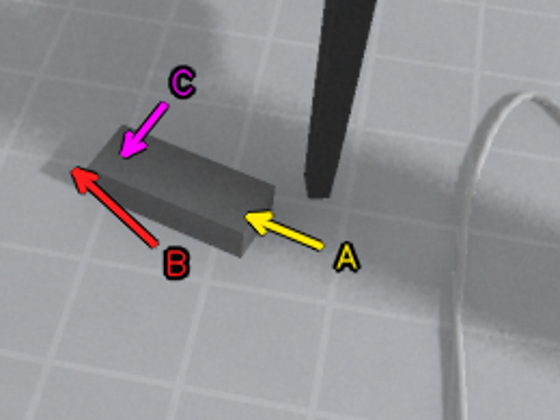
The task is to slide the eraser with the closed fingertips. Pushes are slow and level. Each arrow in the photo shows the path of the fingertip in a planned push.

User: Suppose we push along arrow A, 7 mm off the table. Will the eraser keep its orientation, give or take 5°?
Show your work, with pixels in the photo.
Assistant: The push goes from [319, 245] to [250, 216].
In the photo, it goes mostly left.
The center of mass is at [180, 189].
The push's line passes through the center of mass.
Pushing left, through the center of mass, slides it with almost no turn.
Answer: Yes
